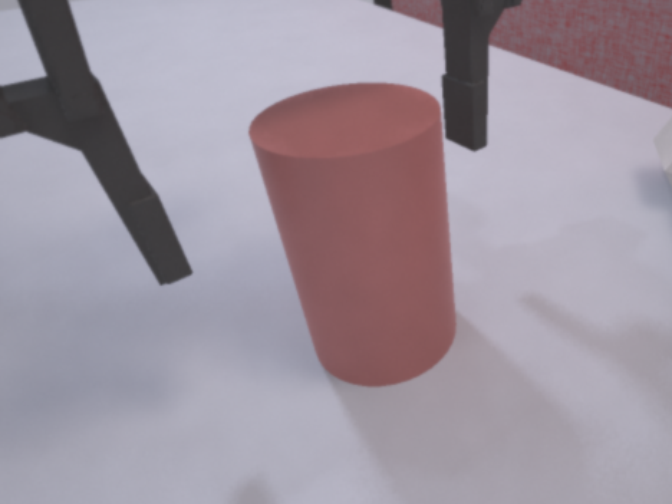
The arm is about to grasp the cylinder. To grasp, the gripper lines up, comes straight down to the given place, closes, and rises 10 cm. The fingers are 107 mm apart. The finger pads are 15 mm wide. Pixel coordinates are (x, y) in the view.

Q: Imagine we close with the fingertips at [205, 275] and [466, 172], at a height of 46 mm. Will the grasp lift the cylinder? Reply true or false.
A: true
